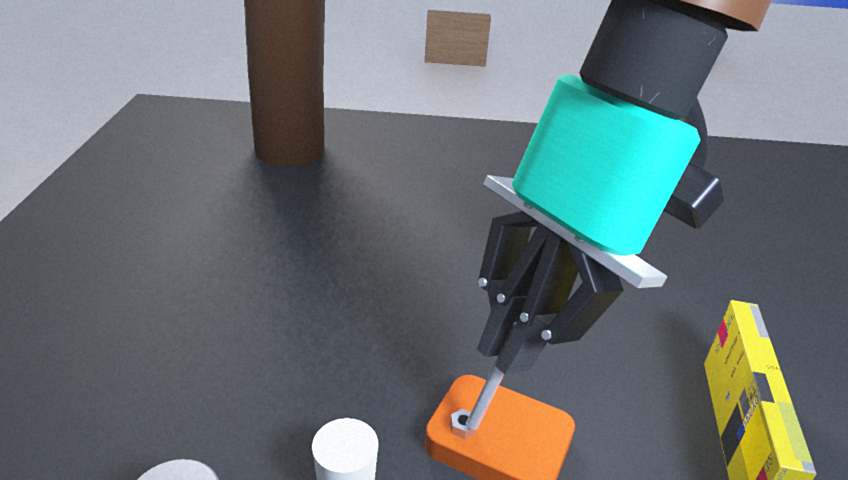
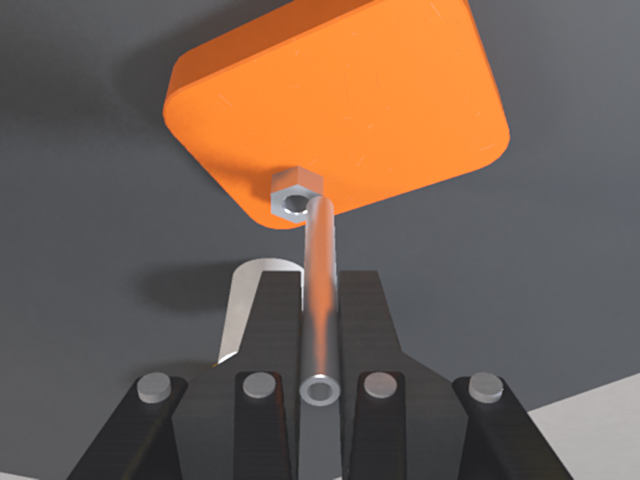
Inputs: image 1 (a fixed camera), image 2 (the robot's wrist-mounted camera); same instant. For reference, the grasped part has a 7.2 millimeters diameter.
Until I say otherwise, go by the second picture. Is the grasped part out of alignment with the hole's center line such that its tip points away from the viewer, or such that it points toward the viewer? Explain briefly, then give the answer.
If it were straight, the grasped part would be seen about 49° from end-on
It's seen about 28° from end-on
Its back end leans 49 - 28 = 21° toward the viewer, so its tip points away from the viewer
So: Away

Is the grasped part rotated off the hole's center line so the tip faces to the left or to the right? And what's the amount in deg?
0 deg

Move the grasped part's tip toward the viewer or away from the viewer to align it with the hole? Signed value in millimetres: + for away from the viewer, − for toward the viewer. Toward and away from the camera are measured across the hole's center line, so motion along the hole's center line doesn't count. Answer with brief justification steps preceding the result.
The second picture: tip at (319, 208), hole at (296, 204)
The first picture: tip at (472, 425), hole at (464, 419)
Let g be the gap along the axis, d the offset away from the second picture's camera, and s the offset to the right in the second picture
s ≈ 6.2 mm
In the second picture it looks 0.6 mm out along the axis: 0.75 g + 0.66 d - 0.02 s = 0.6
In the first picture it looks -2.2 mm out along the axis: 0.65 g - 0.52 d - 0.55 s = -2.2
Solving: g = 1.4 mm, d = -0.5 mm
So: 0.5

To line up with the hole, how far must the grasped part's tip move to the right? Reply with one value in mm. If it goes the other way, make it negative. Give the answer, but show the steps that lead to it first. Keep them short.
Tip at (319, 208), hole at (296, 204)
Gap along the axis ≈ 1.5 mm
Pushed straight in, it lands at (320, 203)
Its miss has a component of 23.2 px to the right
Scale that way ≈ 3.72 px/mm
Offset = 23.2 / 3.72 = 6.2 mm
So: -6.2
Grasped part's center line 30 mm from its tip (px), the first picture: (492, 382)
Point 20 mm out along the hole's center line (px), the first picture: (467, 395)
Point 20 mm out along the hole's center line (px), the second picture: (294, 265)
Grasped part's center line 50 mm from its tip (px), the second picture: (319, 327)
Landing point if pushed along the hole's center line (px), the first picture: (471, 426)

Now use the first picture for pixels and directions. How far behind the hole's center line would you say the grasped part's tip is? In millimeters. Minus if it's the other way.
-4.1

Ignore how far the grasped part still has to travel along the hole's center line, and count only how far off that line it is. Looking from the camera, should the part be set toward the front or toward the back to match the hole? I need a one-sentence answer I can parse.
It should be set toward the back.

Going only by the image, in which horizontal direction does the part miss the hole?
Rightward

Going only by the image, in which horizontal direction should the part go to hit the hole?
Leftward
